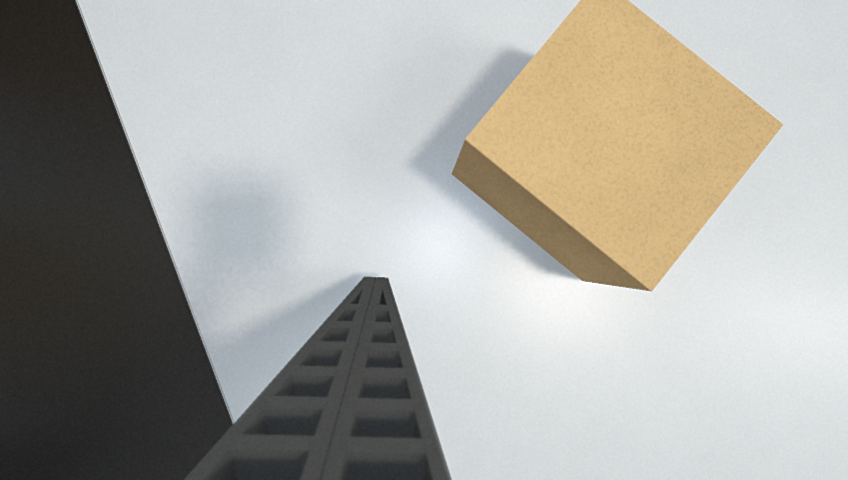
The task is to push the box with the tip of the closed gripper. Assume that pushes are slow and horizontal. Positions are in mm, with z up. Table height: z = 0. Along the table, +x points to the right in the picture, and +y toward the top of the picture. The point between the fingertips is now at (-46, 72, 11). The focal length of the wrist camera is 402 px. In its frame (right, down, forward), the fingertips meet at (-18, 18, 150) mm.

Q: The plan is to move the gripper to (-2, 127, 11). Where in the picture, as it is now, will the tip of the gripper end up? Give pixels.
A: (494, 142)

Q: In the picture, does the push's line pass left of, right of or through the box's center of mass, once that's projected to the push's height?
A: Left of it

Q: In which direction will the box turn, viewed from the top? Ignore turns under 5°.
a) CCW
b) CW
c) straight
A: b
